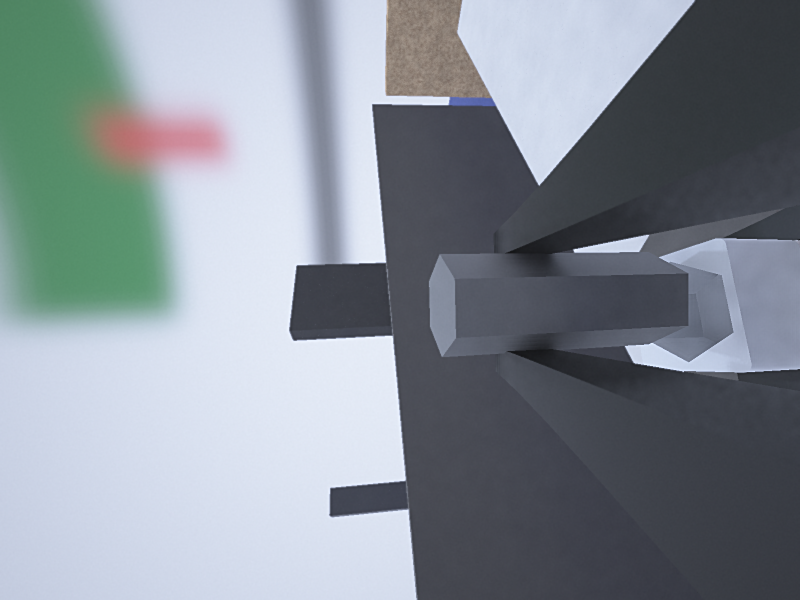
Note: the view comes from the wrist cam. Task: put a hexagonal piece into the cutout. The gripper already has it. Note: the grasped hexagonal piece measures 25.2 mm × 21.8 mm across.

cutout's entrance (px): (679, 310)
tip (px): (648, 298)
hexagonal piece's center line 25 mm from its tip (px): (565, 301)
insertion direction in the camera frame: [0.99, -0.01, 0.17]
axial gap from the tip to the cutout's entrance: 10.0 mm
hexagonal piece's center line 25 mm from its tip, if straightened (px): (565, 299)
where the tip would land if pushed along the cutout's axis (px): (679, 298)
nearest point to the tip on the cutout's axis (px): (648, 311)

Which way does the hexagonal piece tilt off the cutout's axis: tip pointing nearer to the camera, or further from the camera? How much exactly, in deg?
1 degree nearer

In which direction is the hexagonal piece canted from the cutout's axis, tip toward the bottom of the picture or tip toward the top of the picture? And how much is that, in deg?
1 degree up

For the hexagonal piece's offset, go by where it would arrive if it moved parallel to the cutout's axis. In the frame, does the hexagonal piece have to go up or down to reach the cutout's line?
It has to go down in the frame.

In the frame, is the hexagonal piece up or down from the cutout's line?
It's up from the line in the frame.

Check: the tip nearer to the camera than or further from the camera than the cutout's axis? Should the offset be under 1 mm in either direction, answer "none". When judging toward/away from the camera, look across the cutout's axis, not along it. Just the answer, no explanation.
none

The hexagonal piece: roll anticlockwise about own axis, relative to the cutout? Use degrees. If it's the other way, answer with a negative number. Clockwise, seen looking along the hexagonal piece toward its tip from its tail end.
-12

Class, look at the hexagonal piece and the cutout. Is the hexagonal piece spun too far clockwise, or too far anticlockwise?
clockwise
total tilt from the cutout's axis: 1 degree
